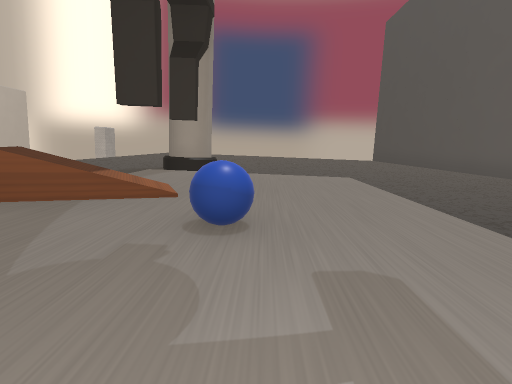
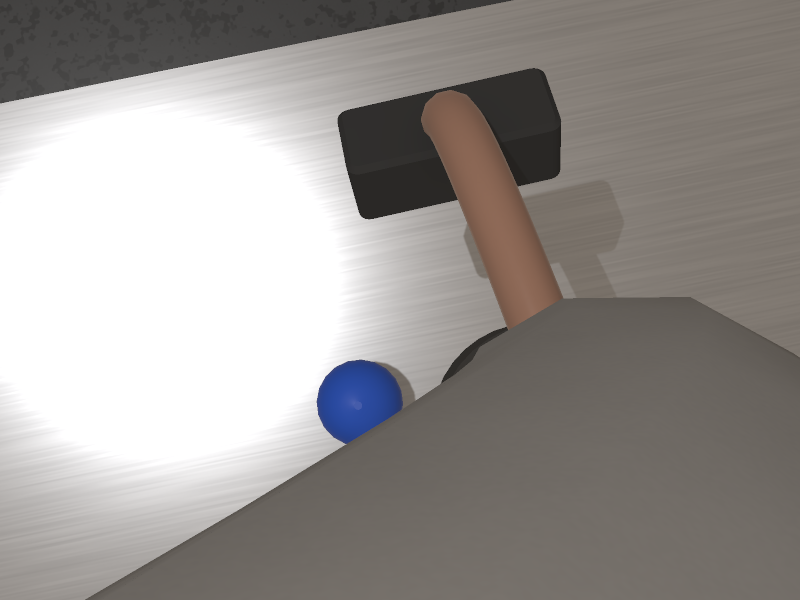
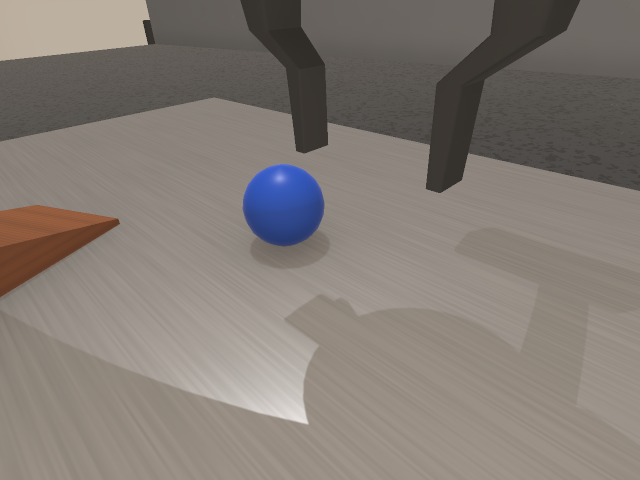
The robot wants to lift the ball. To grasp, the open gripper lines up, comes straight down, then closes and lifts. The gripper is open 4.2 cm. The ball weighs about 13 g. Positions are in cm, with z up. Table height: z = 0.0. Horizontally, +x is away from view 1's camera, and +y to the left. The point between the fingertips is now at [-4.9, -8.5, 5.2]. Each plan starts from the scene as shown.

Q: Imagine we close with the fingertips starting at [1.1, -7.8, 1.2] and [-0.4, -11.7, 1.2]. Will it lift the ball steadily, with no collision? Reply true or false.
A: true

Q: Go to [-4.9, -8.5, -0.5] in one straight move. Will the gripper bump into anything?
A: Yes.
